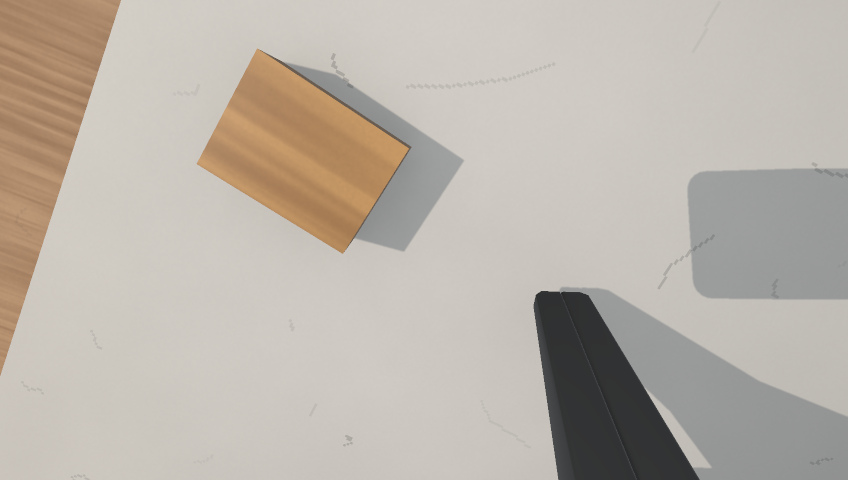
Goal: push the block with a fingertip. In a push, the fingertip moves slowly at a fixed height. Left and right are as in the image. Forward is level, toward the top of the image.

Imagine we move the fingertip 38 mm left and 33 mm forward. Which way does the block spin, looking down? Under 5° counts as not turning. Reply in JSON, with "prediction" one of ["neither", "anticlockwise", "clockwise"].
{"prediction": "anticlockwise"}

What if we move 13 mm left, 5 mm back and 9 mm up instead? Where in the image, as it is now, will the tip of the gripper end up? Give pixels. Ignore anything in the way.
(509, 338)

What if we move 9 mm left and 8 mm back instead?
(518, 328)
